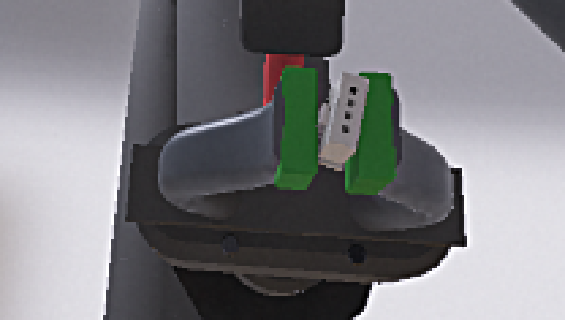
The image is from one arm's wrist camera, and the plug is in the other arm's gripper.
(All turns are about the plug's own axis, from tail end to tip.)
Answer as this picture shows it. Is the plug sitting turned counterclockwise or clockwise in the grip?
clockwise
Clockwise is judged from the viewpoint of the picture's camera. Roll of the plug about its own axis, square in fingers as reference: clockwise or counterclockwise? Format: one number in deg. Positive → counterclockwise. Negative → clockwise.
-13
